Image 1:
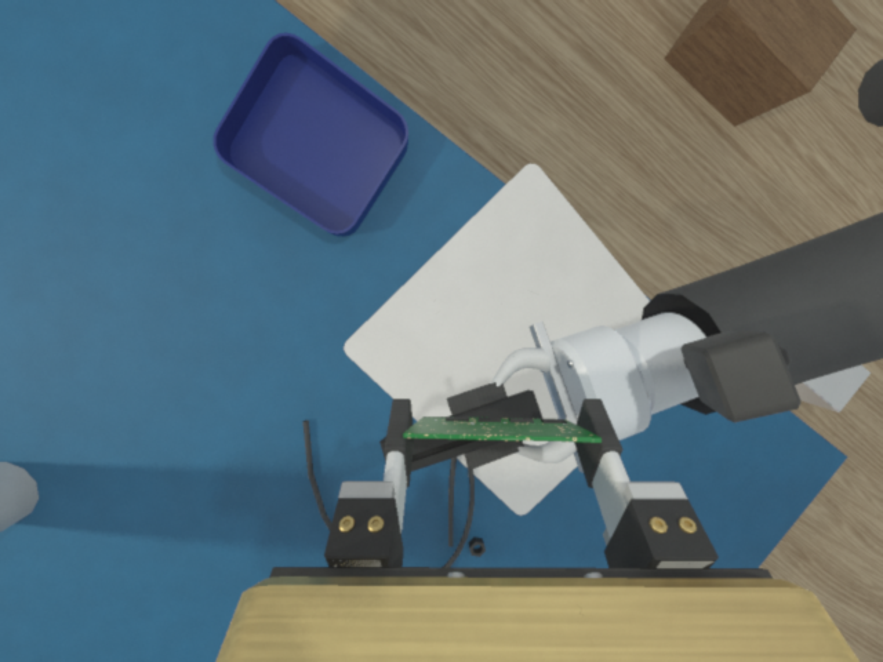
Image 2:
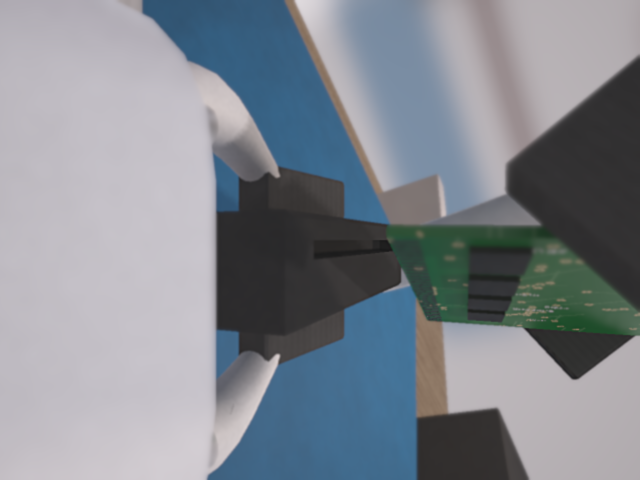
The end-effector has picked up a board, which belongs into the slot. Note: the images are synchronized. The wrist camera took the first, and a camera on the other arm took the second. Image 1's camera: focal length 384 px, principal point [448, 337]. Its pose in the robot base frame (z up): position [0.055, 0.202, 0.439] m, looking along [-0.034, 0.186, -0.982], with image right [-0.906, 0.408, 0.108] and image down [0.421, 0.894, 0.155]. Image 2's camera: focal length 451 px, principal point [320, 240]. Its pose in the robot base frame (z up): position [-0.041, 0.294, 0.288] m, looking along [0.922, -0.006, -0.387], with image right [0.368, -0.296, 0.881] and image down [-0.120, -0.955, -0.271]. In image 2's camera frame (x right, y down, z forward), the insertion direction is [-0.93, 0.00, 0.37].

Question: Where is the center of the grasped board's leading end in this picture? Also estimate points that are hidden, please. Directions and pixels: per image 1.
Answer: [493, 419]
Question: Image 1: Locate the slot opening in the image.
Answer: [462, 441]
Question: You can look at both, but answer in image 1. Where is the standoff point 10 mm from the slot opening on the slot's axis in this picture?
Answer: [463, 445]
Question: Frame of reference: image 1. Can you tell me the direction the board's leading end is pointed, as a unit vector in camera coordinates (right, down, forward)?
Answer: [0.07, 0.09, 0.99]
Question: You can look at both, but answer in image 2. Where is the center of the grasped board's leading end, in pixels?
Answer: [413, 289]
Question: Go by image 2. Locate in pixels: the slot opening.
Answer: [368, 246]
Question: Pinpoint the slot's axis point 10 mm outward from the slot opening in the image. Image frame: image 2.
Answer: [409, 247]
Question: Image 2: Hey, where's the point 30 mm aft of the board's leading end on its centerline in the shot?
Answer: [589, 298]
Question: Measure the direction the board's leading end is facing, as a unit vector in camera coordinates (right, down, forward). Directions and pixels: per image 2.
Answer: [-0.95, -0.02, 0.31]
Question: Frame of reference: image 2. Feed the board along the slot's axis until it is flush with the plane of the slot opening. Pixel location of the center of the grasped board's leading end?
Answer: [344, 286]
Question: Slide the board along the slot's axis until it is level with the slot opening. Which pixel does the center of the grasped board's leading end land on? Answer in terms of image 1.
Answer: [490, 416]
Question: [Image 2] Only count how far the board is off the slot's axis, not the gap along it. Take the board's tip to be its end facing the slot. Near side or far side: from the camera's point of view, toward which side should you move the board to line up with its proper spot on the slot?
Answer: Far side
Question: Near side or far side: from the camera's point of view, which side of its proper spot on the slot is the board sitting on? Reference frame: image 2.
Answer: Near side
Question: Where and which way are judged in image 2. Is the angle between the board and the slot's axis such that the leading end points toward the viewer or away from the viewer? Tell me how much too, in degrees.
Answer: toward, 4 deg
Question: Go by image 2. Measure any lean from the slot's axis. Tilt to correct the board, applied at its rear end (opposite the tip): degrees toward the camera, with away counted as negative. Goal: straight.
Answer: 4°
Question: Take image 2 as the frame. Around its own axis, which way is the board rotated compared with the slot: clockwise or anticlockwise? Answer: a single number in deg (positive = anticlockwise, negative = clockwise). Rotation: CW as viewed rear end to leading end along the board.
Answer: -19
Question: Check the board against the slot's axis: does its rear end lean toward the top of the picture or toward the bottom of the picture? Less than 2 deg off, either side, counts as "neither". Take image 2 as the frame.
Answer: neither
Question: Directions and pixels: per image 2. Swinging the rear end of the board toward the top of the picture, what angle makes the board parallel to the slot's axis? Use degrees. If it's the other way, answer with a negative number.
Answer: +1
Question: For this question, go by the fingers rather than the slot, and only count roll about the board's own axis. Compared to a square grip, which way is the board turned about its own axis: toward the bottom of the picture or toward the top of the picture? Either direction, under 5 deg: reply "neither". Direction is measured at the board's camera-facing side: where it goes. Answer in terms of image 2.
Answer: neither
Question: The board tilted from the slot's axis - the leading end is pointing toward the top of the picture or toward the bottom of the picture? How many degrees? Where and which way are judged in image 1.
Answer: 0 deg
